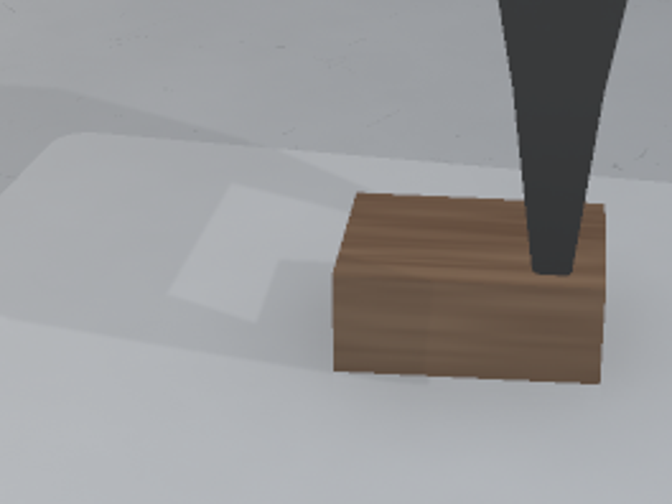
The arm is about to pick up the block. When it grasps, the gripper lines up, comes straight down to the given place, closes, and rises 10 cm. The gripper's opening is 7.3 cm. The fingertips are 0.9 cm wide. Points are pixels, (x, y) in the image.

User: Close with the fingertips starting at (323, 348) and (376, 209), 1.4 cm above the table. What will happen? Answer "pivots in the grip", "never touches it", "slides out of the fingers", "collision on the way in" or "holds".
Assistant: holds
